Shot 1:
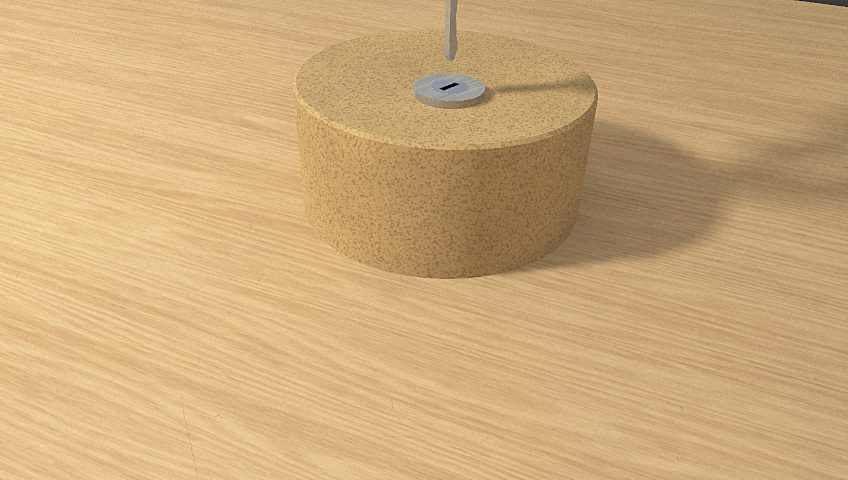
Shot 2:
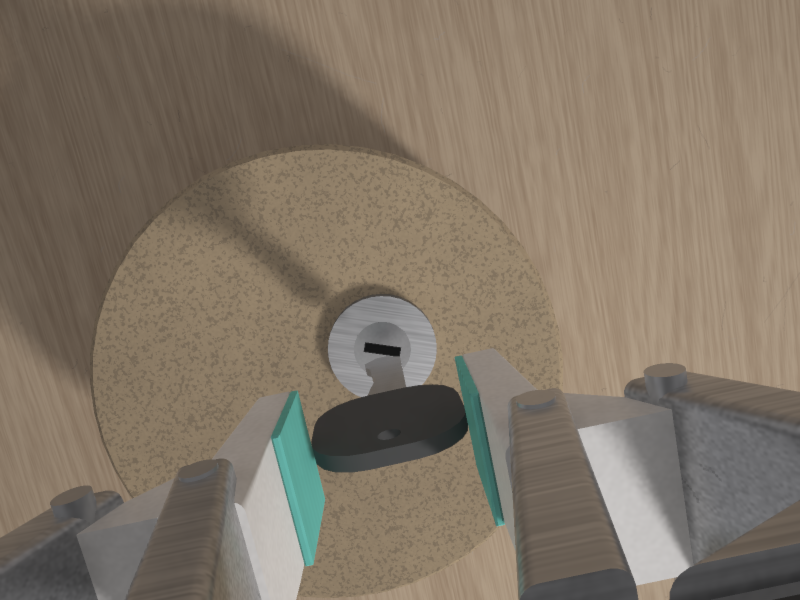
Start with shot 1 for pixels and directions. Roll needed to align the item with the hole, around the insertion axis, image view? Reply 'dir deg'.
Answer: cw 21

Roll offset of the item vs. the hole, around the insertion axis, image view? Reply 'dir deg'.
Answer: ccw 21

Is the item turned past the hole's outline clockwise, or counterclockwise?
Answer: counterclockwise
